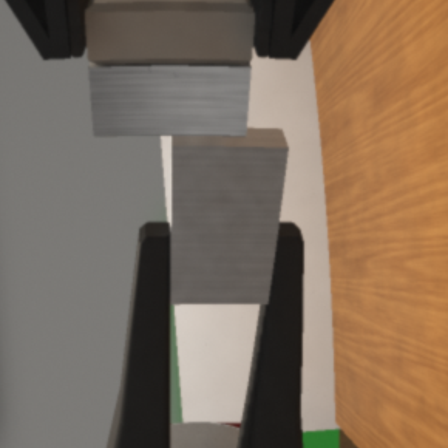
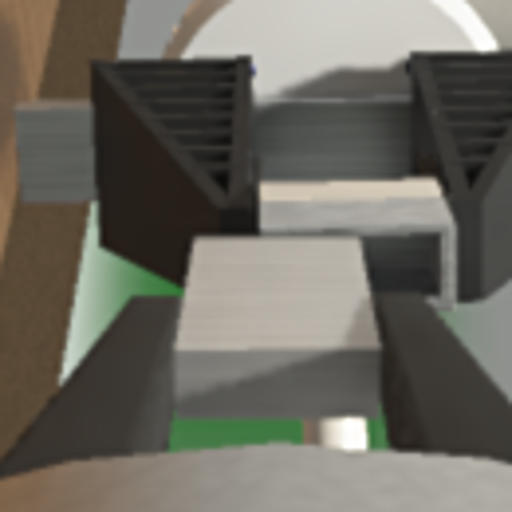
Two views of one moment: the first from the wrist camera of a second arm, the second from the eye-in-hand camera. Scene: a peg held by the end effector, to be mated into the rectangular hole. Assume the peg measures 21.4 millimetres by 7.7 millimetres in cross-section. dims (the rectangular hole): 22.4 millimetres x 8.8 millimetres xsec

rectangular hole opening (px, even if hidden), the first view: (169, 121)
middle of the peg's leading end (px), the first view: (228, 136)
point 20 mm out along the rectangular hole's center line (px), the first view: (169, 211)
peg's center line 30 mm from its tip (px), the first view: (220, 260)
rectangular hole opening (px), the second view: (357, 270)
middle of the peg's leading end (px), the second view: (277, 266)
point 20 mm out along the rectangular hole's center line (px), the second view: (367, 322)
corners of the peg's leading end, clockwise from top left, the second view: (194, 238), (358, 237), (358, 294), (195, 295)
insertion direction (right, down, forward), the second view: [0.00, -0.16, 0.99]
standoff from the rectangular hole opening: 4.2 mm
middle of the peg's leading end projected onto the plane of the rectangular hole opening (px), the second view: (276, 256)
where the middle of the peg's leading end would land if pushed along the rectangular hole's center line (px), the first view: (229, 116)
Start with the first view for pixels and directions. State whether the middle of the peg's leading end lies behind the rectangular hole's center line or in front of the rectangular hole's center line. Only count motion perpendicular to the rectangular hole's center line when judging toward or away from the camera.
behind
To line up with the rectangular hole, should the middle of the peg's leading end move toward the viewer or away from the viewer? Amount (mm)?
toward, 2.7 mm
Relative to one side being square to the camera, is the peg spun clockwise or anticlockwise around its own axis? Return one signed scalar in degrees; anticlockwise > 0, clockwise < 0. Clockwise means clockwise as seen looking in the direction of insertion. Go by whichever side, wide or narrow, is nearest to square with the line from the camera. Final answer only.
-7
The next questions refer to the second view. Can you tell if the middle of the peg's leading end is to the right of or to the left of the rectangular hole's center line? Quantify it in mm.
left, 10.6 mm
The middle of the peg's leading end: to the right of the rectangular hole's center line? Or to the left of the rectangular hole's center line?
left
